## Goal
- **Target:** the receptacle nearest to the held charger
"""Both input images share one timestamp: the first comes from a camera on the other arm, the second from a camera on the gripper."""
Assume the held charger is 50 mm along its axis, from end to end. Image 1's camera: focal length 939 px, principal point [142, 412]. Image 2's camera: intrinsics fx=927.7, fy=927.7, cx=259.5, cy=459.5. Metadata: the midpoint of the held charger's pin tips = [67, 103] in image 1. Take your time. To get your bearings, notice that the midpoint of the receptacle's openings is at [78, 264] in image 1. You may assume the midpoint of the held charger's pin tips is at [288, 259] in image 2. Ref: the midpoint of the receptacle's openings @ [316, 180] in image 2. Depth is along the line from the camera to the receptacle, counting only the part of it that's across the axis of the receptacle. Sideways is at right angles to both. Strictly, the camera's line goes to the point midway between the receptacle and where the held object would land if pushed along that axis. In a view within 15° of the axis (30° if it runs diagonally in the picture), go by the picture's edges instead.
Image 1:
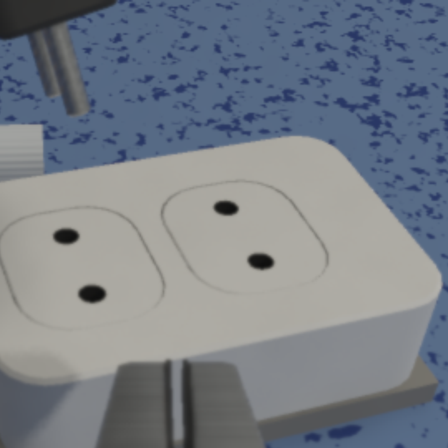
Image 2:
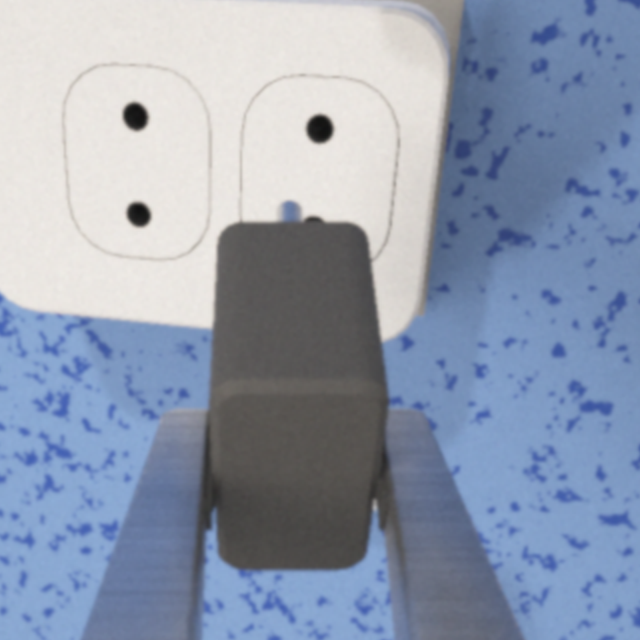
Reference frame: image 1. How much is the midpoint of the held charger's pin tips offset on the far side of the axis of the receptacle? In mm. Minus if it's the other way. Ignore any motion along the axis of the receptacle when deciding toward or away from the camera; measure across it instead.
5.7

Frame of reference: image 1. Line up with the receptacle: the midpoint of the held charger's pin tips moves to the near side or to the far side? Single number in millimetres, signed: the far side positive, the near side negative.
-5.7

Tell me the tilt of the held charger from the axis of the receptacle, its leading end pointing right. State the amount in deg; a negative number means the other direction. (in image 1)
15

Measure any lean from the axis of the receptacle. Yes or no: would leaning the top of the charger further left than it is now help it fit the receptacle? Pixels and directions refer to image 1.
no

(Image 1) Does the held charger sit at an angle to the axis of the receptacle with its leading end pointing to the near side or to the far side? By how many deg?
16° to the near side

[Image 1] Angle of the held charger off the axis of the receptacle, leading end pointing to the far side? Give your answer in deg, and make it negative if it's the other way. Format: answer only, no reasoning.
-16

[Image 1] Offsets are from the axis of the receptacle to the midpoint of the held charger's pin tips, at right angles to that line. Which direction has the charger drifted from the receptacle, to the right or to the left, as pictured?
It has drifted to the left.

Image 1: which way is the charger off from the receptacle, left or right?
left
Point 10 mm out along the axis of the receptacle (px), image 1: [78, 223]
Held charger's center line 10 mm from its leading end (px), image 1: [51, 47]
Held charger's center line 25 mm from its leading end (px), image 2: [291, 361]
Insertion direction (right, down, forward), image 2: [0.19, -0.48, 0.86]
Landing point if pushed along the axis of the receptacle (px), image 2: [314, 211]
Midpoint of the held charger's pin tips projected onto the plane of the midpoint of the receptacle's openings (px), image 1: [71, 246]

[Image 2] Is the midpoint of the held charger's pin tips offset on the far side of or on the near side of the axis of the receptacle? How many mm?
5.3 mm to the far side

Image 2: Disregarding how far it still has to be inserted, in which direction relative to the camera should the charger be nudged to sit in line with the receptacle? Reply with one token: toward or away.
toward
